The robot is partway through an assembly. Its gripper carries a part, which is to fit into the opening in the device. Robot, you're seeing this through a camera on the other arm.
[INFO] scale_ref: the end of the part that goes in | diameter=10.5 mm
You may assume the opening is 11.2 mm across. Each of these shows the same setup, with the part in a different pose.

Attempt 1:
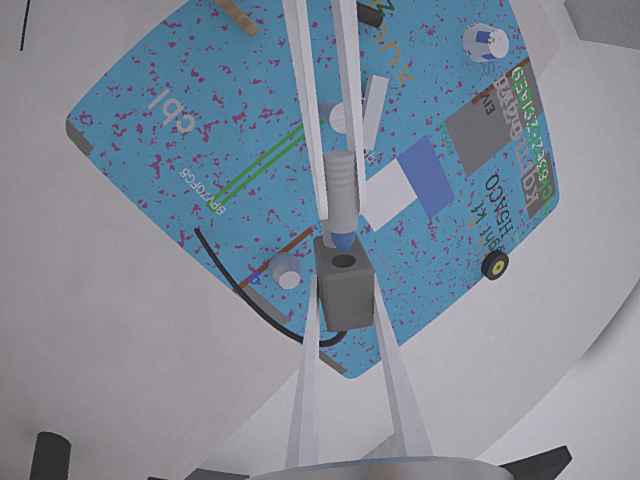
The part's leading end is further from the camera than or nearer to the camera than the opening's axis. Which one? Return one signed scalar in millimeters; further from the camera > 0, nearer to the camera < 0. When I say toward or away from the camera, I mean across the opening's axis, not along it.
0

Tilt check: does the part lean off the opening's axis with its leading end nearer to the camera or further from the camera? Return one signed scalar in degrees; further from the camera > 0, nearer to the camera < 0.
0

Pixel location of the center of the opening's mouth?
(343, 260)

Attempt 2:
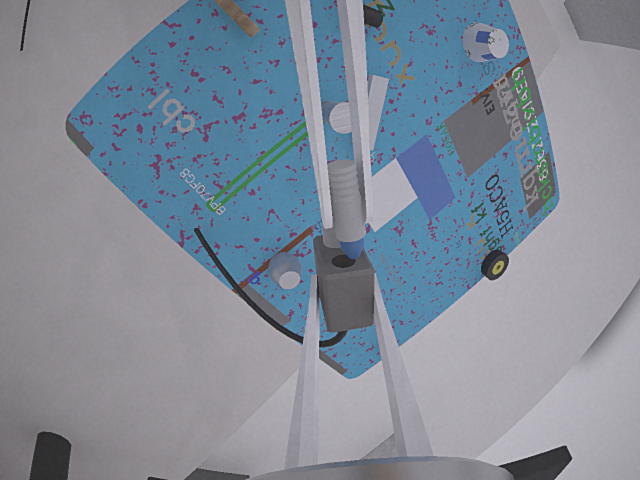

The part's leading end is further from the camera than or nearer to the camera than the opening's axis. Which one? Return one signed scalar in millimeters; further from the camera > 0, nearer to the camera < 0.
0

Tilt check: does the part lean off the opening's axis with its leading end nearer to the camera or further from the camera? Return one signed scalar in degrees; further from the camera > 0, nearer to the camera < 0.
1

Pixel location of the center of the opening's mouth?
(343, 260)

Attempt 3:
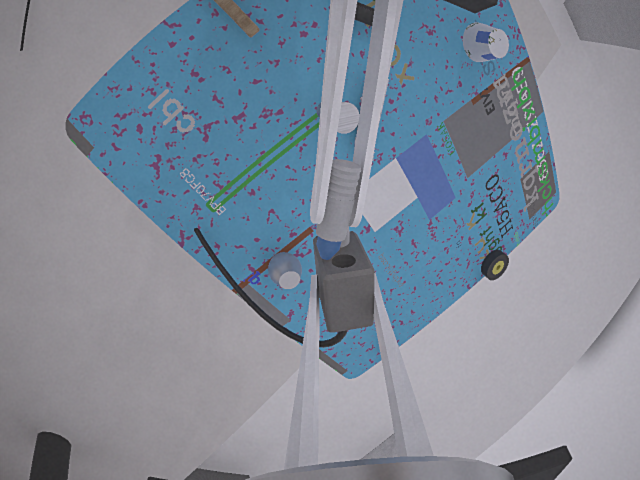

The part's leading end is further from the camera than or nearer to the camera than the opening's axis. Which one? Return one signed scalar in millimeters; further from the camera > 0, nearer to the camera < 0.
0

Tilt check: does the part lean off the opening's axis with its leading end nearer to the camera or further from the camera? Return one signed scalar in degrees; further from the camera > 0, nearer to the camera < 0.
-2

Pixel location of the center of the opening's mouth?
(343, 260)

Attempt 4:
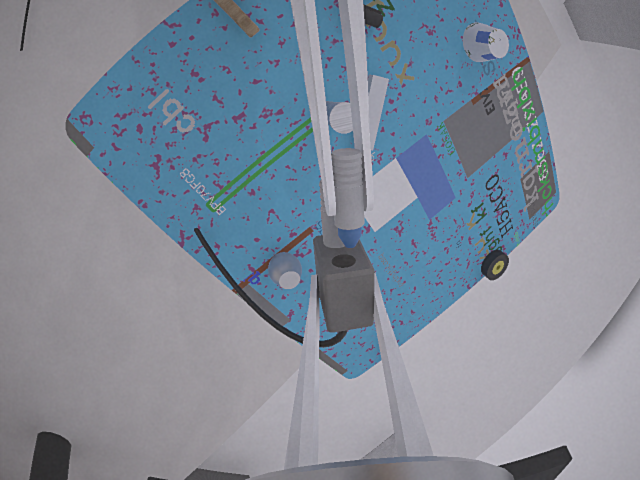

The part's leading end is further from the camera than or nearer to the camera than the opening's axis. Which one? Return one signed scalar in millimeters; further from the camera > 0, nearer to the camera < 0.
4

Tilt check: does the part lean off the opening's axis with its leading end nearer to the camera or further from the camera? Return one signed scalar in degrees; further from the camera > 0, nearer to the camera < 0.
0

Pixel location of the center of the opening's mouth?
(343, 260)
